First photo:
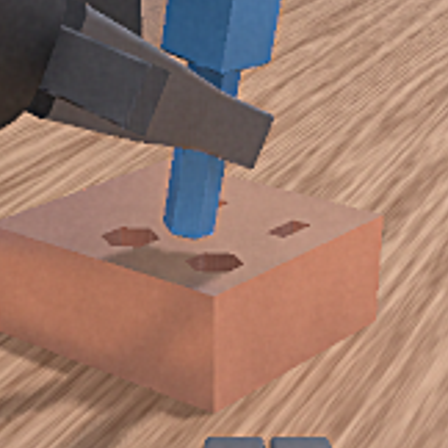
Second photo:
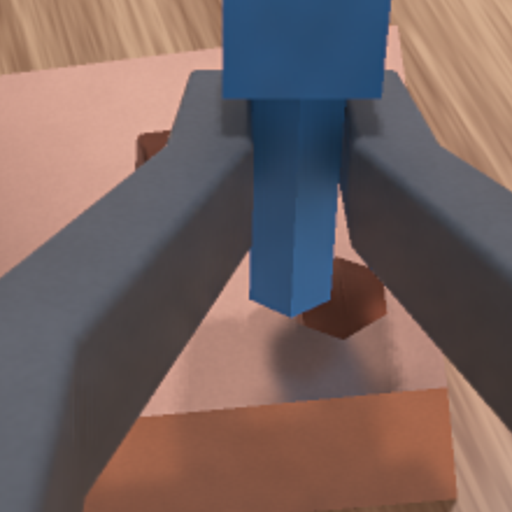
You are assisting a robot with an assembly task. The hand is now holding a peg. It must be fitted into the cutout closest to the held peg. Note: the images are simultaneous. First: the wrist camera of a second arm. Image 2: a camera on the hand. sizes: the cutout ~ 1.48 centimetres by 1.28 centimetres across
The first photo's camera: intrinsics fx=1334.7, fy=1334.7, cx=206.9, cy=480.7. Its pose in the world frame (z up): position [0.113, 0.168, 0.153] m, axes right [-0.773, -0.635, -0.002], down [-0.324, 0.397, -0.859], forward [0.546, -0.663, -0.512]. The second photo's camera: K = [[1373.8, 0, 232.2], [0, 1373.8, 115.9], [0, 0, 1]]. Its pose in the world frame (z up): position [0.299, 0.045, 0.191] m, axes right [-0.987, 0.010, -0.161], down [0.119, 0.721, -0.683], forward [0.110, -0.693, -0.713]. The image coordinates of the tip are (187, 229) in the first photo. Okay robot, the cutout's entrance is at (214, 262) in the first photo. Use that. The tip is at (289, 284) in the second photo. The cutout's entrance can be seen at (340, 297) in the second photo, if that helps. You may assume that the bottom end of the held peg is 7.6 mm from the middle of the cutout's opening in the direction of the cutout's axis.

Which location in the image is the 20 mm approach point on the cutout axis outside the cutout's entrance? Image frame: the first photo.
(214, 183)

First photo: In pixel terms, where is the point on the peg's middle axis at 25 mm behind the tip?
(203, 131)

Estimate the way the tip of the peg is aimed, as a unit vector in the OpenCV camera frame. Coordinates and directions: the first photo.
[-0.15, 0.81, 0.56]

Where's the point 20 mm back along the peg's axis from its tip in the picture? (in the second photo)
(293, 184)

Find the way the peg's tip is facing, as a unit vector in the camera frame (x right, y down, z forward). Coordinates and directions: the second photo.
[0.00, 0.73, 0.69]

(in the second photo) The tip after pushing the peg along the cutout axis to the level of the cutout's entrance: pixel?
(296, 316)

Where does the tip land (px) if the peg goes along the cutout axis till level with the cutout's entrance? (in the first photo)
(188, 259)

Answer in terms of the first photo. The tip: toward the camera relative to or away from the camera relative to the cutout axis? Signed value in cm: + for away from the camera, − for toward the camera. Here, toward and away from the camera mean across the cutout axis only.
0.22

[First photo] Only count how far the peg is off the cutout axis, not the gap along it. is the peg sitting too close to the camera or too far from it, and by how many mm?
too far from the camera, 2.2 mm

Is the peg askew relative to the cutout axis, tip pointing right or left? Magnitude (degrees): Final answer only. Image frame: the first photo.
9° left

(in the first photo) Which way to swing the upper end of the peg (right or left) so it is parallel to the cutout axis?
Left

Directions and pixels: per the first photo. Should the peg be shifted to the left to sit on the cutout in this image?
No

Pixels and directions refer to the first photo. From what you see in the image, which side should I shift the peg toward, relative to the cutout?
The right

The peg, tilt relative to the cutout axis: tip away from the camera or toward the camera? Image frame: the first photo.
Away

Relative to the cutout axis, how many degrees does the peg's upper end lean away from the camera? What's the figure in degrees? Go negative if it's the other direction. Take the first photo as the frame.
-4
